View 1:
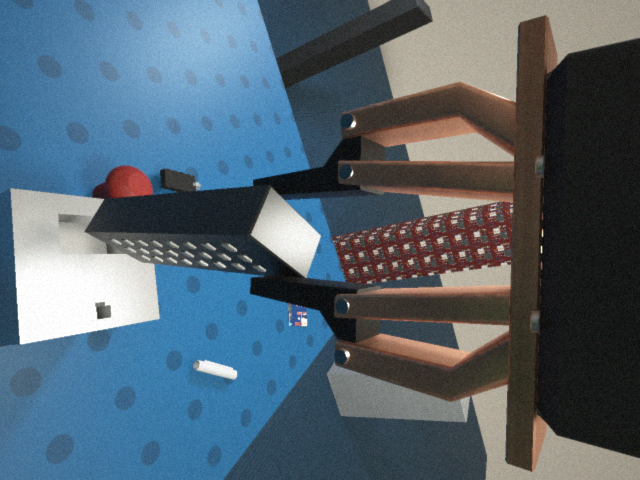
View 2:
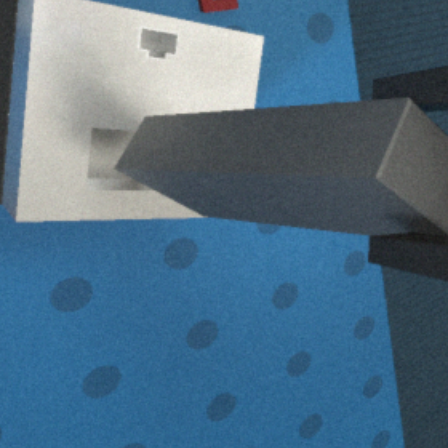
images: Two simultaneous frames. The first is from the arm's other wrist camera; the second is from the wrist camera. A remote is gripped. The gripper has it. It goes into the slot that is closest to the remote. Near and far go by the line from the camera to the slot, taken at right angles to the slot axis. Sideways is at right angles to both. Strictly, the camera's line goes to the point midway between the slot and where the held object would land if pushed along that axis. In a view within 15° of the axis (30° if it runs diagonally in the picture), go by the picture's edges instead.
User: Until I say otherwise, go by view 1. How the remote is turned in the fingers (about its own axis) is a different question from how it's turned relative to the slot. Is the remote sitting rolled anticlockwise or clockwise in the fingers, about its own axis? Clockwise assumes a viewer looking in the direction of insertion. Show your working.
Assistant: Across its tip, its midline runs from x=114, y=246 to x=131, y=217
Square in the fingers, that would run from x=123, y=248 to x=123, y=214
So it's rolled about 28° clockwise
=> clockwise
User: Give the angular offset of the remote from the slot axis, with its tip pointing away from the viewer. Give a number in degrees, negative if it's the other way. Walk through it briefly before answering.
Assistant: Tip at x=123, y=231
50 mm back along its center line: x=177, y=233
If it were straight, that would be at x=186, y=212
The difference has a component of 14.0 px toward the viewer
At about 1.62 px/mm, that's 14.0 / 1.62 = 8.6 mm
Its rear end leans asin(8.6 / 50) = 10° that way, so its tip points away from the viewer
=> +10
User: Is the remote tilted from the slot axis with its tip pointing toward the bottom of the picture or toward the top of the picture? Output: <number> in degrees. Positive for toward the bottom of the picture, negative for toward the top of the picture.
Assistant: -9
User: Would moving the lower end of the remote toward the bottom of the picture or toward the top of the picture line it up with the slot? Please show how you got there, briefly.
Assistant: Tip at x=123, y=231, slot at x=94, y=235
Gap along the axis ≈ 27.5 mm
Pushed straight in, it lands at x=94, y=240
Its miss has a component of 5.6 px toward the bottom of the picture
Scale that way ≈ 1.76 px/mm
Offset = 5.6 / 1.76 = 3.2 mm
=> up
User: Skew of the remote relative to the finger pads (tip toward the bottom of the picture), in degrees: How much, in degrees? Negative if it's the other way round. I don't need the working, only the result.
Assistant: 0
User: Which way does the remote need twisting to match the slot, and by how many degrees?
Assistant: Counterclockwise, 28°
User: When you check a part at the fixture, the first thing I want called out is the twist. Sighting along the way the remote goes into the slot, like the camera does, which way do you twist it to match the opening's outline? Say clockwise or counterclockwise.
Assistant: counterclockwise
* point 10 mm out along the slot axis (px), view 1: x=104, y=231
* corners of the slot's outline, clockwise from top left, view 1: x=57, y=213, x=122, y=218, x=125, y=253, x=61, y=254
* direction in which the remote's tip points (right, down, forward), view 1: [-0.80, -0.03, 0.59]
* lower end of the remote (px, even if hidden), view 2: x=174, y=168
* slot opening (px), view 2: x=145, y=161
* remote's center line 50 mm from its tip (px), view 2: x=261, y=171
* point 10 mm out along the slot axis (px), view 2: x=155, y=167
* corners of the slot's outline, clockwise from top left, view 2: x=91, y=127, x=199, y=135, x=192, y=191, x=85, y=190
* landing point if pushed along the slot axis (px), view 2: x=146, y=152
